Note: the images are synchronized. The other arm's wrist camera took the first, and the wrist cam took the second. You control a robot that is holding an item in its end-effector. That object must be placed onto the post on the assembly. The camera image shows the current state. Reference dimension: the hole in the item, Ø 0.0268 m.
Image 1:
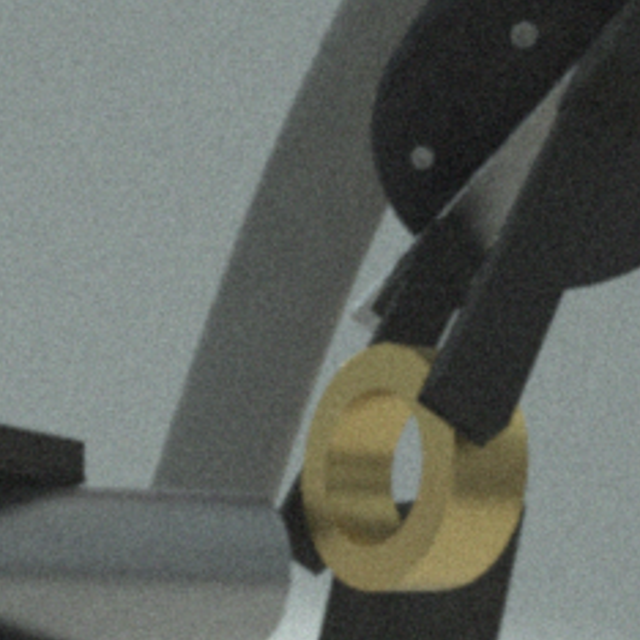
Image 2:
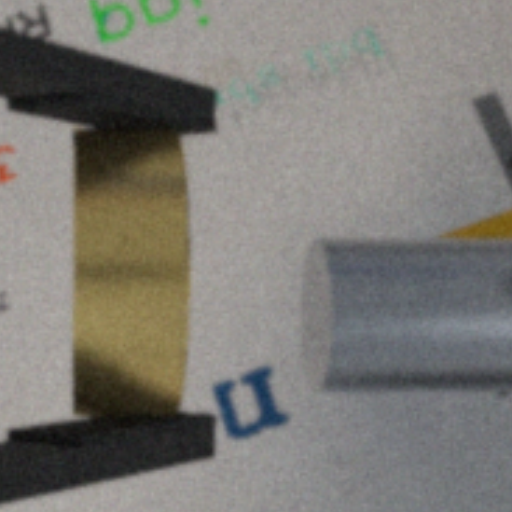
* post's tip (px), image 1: [248, 570]
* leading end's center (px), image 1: [370, 468]
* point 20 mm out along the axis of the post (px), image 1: [351, 571]
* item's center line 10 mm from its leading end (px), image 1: [417, 470]
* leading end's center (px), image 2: [175, 273]
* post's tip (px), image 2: [315, 315]
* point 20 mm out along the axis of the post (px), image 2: [192, 315]
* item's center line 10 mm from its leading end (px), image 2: [106, 272]
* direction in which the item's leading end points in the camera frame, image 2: [0.99, 0.00, 0.12]
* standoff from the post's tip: 24.0 mm
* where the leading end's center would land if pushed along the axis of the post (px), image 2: [337, 273]
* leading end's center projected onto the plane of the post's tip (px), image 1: [246, 461]

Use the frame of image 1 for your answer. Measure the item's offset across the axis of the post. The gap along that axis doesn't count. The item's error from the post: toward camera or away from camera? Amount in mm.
Away from camera, 2.0 mm.
